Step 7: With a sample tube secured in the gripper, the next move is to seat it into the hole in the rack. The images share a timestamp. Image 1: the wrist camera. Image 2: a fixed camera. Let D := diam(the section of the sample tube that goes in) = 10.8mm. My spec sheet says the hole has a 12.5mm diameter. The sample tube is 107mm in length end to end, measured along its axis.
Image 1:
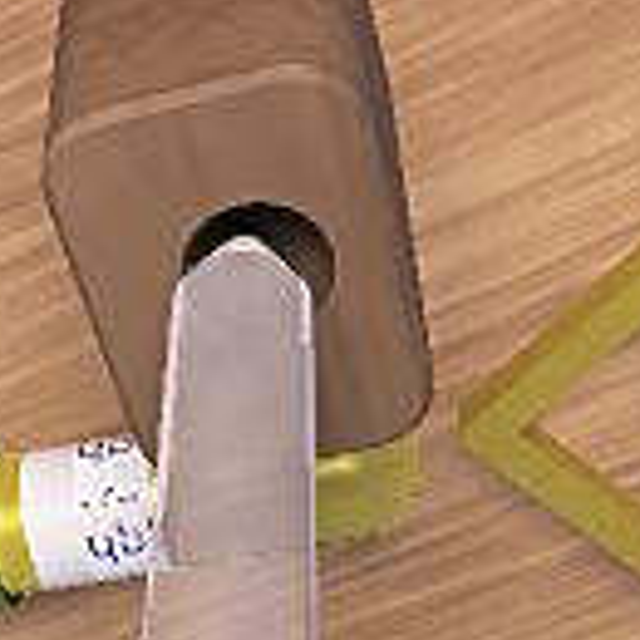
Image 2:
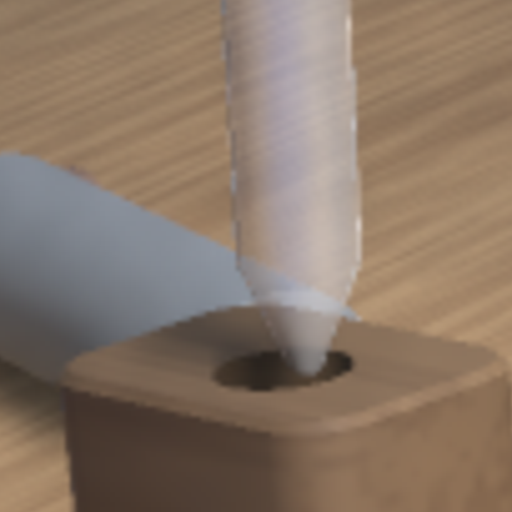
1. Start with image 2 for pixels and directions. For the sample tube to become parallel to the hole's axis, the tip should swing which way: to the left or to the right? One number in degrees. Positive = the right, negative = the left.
3
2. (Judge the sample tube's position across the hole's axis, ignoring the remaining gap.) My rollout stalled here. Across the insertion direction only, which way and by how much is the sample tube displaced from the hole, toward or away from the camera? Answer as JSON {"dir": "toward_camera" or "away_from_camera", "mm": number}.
{"dir": "toward_camera", "mm": 1.4}
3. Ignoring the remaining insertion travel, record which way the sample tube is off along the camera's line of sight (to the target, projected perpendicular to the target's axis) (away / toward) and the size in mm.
Toward, 1.4 mm
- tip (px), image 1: [245, 250]
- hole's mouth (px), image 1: [258, 270]
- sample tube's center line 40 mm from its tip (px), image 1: [232, 554]
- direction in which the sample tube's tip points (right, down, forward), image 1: [0.04, -0.62, 0.78]
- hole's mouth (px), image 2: [283, 369]
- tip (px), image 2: [304, 369]
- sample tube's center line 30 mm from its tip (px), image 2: [286, 30]
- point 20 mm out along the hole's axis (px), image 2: [258, 145]
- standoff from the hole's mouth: 0.2 mm
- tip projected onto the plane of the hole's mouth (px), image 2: [305, 371]
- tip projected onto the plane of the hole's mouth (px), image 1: [244, 248]
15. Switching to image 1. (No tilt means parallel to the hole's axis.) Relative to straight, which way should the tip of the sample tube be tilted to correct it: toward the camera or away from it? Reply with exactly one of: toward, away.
toward
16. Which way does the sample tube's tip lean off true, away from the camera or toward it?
Away
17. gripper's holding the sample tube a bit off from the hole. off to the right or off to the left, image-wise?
to the left
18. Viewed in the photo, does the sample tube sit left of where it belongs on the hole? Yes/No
Yes
